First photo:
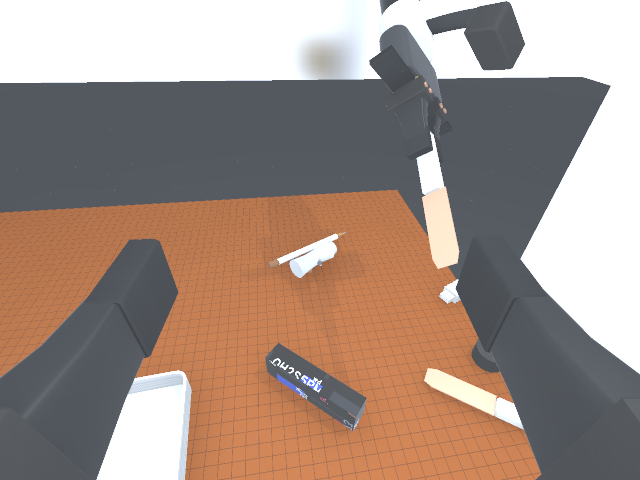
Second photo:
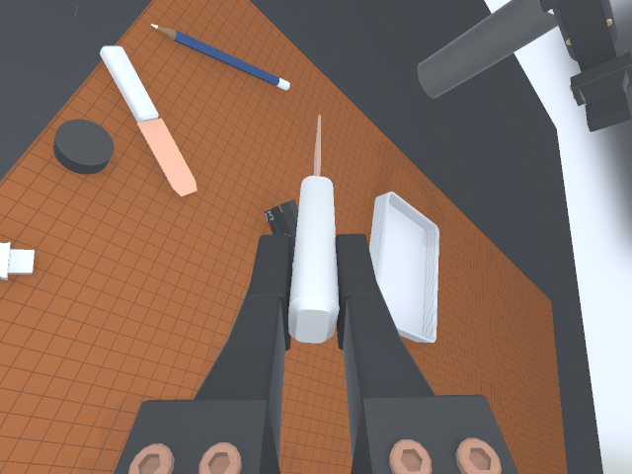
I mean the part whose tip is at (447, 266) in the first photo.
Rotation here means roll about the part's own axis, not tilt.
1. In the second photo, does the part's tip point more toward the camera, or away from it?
Away
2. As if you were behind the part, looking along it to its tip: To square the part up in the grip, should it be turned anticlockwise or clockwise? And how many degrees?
5.6° anticlockwise
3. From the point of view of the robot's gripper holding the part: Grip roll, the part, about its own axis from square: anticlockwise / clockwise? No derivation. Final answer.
Clockwise
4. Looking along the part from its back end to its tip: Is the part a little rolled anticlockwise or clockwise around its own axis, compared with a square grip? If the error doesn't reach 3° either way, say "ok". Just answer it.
Clockwise
